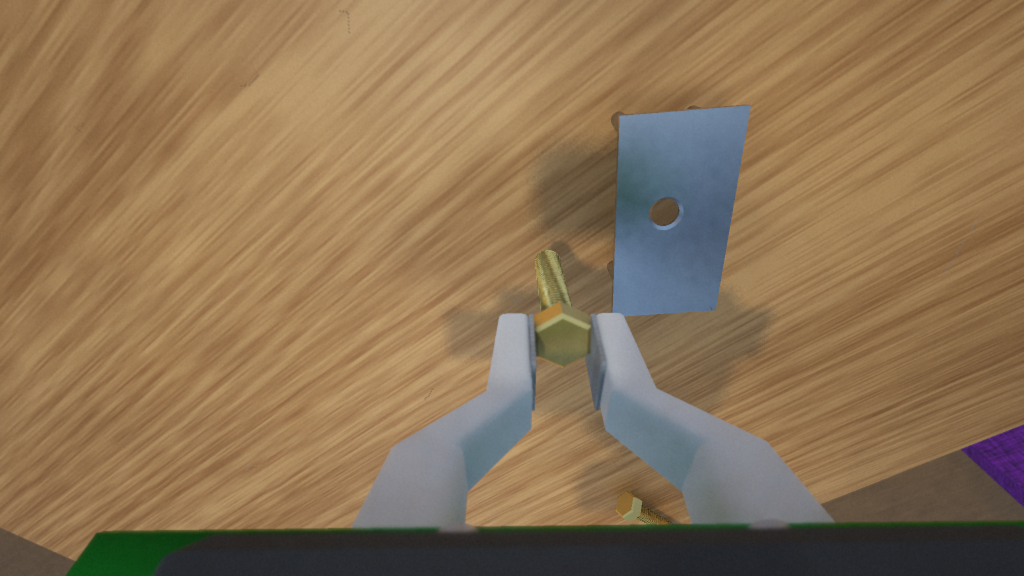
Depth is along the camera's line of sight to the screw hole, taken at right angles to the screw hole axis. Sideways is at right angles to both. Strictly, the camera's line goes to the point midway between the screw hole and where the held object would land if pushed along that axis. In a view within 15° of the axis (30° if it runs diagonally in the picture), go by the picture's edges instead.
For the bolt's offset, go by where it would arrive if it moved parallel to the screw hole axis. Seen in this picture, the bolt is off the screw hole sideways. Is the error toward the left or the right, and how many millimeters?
Toward the left, 37.8 mm

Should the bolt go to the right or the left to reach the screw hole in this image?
The right

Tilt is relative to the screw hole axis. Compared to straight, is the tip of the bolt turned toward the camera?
No

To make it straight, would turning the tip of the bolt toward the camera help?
Yes
